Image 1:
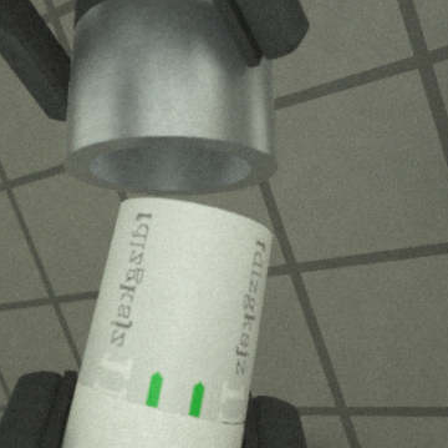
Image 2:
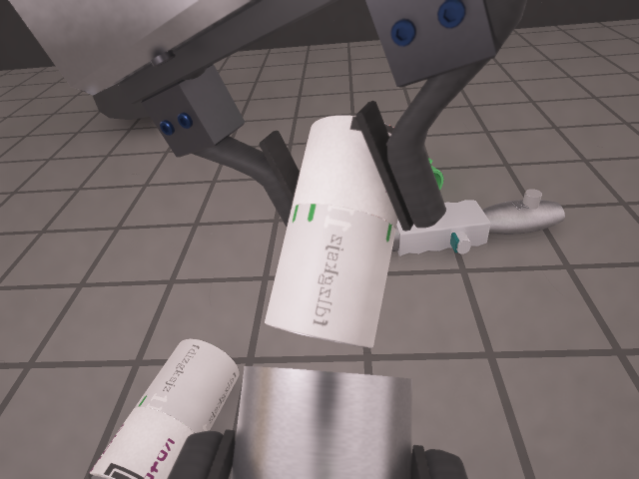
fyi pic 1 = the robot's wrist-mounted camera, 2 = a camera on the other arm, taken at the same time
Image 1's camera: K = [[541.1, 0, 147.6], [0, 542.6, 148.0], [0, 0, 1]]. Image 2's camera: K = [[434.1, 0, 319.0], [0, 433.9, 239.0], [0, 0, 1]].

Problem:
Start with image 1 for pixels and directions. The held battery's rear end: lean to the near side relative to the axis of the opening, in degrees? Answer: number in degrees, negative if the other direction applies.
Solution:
+1

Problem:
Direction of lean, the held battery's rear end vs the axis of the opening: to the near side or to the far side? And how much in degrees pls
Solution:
Near side, 1°

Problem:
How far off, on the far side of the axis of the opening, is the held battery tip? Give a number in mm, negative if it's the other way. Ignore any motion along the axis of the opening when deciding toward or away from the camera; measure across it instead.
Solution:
+1.6

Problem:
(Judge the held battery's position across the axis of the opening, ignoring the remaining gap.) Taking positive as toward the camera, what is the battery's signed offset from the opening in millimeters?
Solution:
-1.6 mm

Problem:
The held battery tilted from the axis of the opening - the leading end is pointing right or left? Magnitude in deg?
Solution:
Right, 11°

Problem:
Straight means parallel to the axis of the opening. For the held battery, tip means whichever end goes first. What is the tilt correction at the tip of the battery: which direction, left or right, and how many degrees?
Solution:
Left, 11°
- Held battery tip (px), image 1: [195, 220]
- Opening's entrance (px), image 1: [169, 171]
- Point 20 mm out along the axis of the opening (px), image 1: [167, 291]
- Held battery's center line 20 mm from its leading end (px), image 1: [171, 342]
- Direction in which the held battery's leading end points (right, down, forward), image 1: [0.22, -0.92, 0.31]
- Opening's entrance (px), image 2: [327, 372]
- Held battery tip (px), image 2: [318, 335]
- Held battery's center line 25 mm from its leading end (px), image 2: [340, 233]
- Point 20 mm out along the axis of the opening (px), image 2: [333, 283]
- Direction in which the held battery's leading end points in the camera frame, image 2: [-0.21, 0.96, -0.17]
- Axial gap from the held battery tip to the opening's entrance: 8.1 mm
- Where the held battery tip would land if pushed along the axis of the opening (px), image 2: [315, 372]
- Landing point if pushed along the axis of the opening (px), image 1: [195, 173]
